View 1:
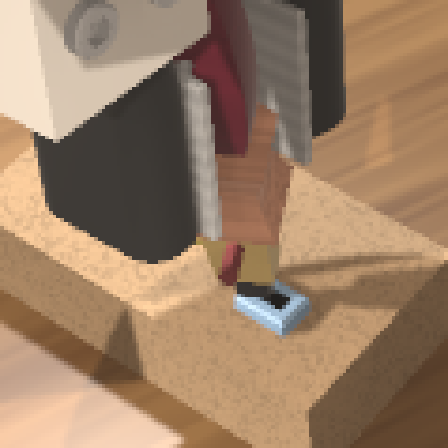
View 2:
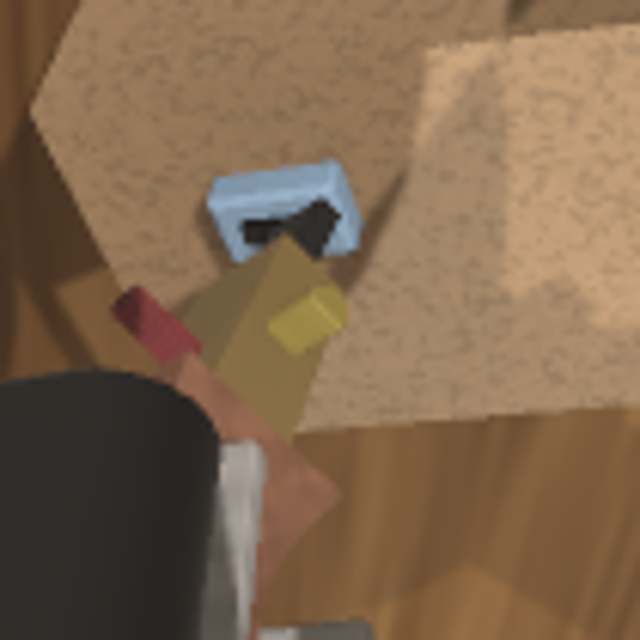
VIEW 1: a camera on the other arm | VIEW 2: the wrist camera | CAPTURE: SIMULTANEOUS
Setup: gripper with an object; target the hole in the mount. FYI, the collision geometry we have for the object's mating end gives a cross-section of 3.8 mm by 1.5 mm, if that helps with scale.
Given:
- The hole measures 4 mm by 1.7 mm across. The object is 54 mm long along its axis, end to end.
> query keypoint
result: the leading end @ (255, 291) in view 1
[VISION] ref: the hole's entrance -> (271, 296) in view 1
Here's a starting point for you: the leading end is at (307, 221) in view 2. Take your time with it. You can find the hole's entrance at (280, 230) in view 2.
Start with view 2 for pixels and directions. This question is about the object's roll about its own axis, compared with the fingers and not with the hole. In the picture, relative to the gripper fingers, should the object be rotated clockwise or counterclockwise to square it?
It should be rotated clockwise.

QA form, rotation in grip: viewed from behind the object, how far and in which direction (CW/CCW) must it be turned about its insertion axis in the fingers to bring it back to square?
29° CW

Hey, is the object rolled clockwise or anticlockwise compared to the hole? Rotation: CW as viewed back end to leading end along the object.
Anticlockwise

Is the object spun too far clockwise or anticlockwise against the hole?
anticlockwise

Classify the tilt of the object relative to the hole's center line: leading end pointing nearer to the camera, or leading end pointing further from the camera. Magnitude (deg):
5° further

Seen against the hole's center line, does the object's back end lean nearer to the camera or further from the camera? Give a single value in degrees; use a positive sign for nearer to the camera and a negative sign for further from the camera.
5

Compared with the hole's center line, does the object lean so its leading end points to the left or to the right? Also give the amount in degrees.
8° right

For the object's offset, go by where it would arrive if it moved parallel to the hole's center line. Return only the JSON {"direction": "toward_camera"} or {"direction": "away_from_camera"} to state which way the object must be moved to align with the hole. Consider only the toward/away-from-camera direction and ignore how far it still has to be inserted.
{"direction": "away_from_camera"}

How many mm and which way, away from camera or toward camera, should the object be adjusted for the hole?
1.4 mm away from the camera.

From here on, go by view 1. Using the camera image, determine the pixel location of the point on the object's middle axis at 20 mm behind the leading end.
(231, 194)

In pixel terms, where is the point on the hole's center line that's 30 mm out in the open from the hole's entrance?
(246, 105)

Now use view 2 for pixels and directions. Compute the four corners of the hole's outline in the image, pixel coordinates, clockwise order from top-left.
(238, 223), (311, 213), (321, 238), (249, 247)

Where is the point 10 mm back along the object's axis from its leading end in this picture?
(247, 344)

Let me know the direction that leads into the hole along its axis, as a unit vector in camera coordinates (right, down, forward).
[0.05, -0.82, 0.57]

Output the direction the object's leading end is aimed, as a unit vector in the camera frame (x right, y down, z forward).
[0.14, -0.74, 0.66]

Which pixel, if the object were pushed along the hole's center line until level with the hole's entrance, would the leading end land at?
(308, 217)

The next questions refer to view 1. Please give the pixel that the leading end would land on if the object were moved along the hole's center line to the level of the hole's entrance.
(255, 293)

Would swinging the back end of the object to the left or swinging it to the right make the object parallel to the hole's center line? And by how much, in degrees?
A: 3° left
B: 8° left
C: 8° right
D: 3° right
D
